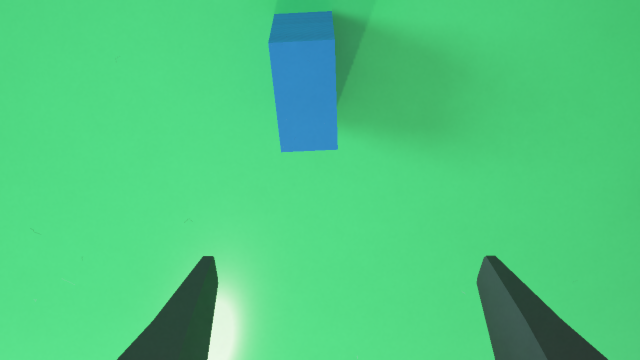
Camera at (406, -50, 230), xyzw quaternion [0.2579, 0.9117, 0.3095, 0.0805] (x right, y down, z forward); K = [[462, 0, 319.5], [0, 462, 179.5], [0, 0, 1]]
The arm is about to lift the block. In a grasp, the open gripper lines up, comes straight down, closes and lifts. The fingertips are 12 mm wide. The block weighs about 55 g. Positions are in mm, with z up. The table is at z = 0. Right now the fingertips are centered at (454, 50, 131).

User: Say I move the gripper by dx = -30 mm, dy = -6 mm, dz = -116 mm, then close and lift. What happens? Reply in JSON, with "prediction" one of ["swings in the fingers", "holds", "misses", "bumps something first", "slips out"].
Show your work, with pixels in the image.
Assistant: Open fingertips: (295, 57) and (466, 58)
Their height above the table: 15 mm
Way in: a finger hits the block at (294, 87).
Answer: {"prediction": "bumps something first"}

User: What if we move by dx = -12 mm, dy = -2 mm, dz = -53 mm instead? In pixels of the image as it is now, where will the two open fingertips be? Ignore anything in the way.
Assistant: (259, 153) and (469, 154)

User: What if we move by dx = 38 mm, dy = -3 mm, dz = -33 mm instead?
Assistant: (148, 234) and (360, 234)

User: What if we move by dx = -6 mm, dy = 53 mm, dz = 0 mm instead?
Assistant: (319, 345) and (542, 344)

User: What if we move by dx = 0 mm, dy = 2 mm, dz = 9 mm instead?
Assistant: (215, 294) and (491, 294)
